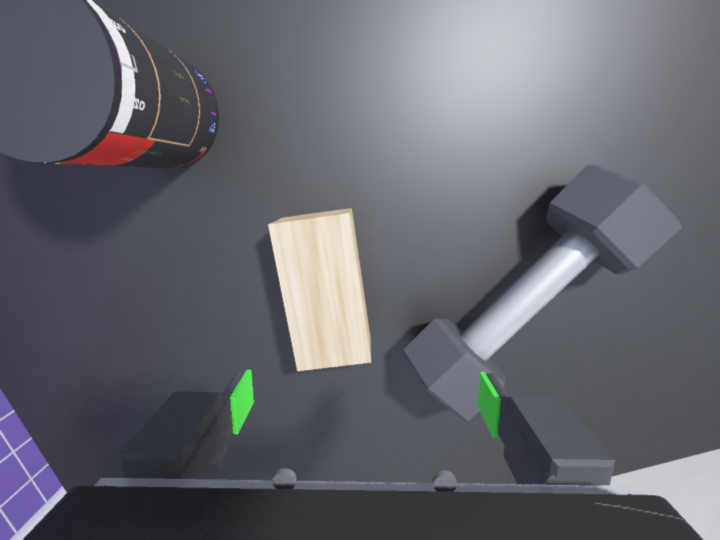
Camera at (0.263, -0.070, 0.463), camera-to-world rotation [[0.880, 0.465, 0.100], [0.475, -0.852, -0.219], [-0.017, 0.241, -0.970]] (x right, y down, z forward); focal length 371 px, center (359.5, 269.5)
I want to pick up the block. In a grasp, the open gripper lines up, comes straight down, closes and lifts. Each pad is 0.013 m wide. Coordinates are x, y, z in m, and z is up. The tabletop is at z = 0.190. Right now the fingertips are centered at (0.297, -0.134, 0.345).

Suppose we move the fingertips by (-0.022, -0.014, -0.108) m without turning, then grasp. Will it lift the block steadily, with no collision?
No

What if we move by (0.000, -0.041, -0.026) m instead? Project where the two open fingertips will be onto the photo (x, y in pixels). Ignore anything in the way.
(232, 426) and (410, 428)

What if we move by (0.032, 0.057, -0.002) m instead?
(410, 289) and (651, 291)

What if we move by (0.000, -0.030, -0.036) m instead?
(249, 394) and (420, 396)
